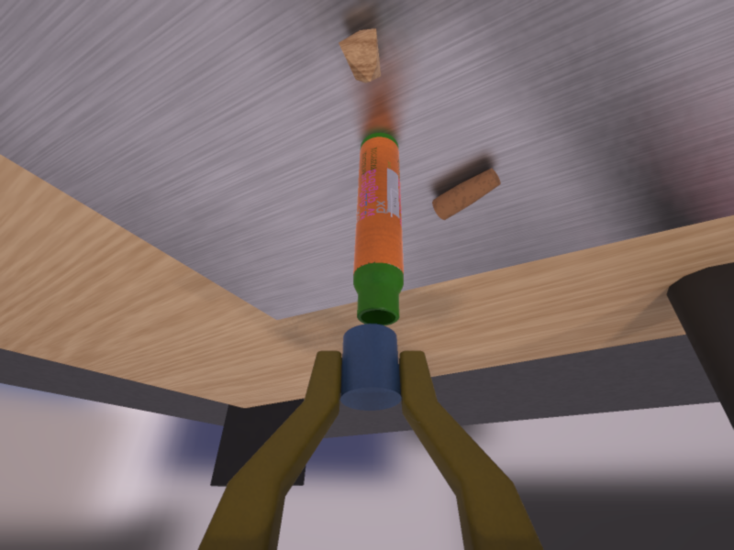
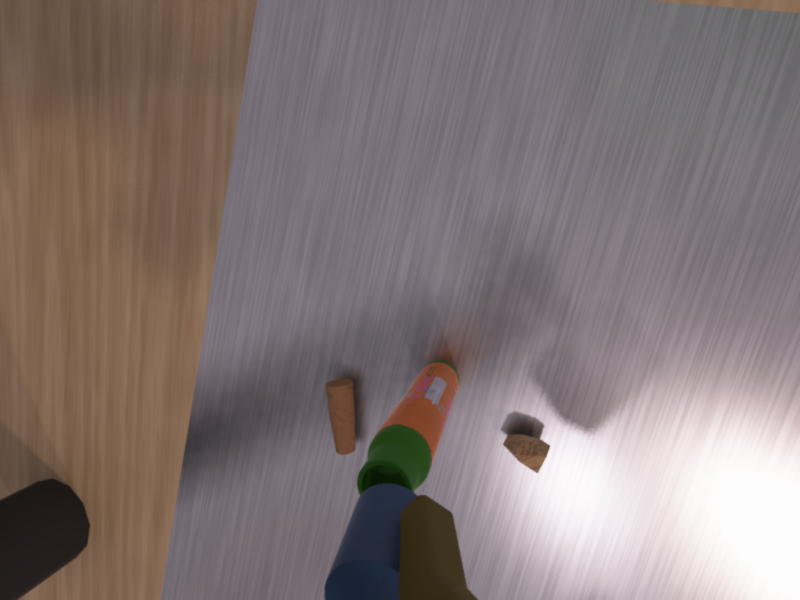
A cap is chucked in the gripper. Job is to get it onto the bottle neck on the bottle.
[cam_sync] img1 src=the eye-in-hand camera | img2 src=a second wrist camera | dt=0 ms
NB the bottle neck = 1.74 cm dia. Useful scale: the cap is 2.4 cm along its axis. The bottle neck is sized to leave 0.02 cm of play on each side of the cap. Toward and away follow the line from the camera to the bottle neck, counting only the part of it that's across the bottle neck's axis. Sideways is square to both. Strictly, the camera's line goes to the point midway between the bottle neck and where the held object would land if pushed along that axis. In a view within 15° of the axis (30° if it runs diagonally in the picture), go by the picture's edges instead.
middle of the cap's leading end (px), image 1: [370, 337]
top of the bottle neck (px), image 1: [378, 317]
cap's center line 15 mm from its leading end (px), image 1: [370, 375]
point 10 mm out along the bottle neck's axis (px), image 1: [377, 341]
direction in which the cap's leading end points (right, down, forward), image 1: [-0.02, -0.75, 0.66]
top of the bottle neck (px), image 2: [383, 488]
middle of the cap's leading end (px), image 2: [392, 516]
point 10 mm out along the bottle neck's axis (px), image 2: [373, 508]
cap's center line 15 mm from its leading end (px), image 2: [379, 565]
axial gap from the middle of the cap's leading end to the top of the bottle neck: 10.7 mm
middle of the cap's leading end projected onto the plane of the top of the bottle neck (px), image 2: [402, 493]
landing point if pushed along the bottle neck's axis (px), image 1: [370, 312]

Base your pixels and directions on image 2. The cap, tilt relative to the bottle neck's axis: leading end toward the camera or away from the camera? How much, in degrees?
4° toward

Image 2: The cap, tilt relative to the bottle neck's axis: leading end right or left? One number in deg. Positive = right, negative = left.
-7

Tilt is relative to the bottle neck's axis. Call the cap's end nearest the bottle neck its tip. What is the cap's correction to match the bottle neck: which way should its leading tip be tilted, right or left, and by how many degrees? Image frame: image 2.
Right, 7 degrees

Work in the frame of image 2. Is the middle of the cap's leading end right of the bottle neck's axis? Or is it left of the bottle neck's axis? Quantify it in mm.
5.4 mm right

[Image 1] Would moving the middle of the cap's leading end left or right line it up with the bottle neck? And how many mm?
3.1 mm right
